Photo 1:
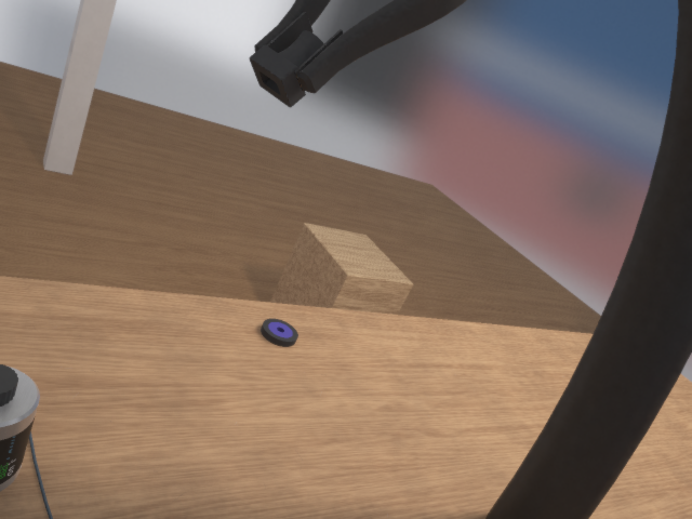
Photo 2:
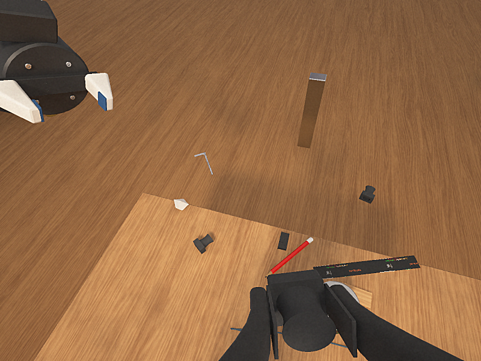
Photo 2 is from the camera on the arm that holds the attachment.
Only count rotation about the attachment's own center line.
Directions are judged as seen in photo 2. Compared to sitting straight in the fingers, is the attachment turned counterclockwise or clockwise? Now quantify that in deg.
counterclockwise, 5 degrees

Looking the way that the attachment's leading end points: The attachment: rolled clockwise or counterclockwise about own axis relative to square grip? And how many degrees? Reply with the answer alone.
counterclockwise, 5 degrees

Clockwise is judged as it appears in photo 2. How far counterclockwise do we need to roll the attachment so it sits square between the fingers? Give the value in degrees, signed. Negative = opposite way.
-5
